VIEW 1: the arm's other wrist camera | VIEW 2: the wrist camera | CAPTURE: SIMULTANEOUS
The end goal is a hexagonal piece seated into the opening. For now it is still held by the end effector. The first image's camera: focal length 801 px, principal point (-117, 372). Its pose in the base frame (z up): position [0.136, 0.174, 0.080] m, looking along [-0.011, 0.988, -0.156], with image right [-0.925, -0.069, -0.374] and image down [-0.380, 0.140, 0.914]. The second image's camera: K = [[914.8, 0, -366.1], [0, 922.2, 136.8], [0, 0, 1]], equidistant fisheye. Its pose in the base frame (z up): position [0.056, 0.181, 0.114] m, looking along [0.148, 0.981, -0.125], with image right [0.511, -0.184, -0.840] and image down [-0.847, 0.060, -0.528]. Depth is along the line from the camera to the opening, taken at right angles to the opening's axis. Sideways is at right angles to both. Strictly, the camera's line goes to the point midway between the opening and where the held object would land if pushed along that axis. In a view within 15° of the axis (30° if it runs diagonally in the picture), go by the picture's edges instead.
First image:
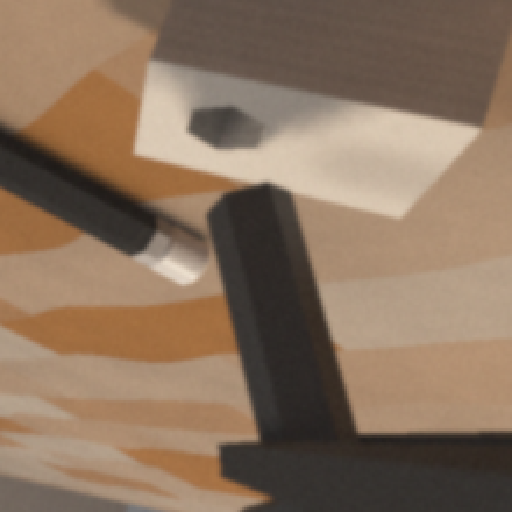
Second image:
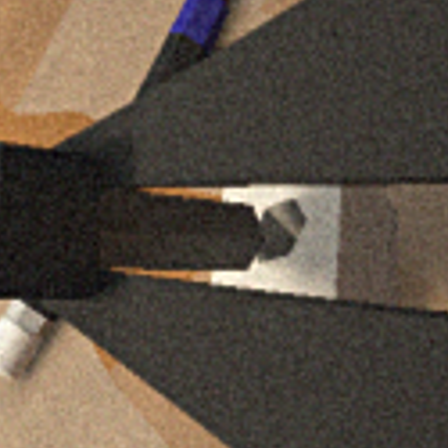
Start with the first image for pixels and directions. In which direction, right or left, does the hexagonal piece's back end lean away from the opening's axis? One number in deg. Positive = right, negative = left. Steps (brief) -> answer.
Leading end at (247, 201)
20 mm back along its center line: (285, 350)
If it were straight, that would be at (197, 345)
The difference has a component of 84.6 px right
At about 8.95 px/mm, that's 84.6 / 8.95 = 9.5 mm
Its back end leans asin(9.5 / 20) = 28° that way, so its leading end points left
=> 28
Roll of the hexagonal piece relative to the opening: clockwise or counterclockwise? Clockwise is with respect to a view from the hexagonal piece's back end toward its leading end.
clockwise
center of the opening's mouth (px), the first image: (224, 129)
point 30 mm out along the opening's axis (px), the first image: (149, 341)
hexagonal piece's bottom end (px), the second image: (235, 237)
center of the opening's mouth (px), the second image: (277, 230)
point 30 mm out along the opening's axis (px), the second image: (150, 112)
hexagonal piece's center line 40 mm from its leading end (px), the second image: (40, 223)
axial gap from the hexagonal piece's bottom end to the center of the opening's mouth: 8.3 mm
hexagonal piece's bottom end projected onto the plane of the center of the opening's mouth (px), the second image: (267, 266)
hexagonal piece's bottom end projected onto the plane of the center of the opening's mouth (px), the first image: (266, 143)
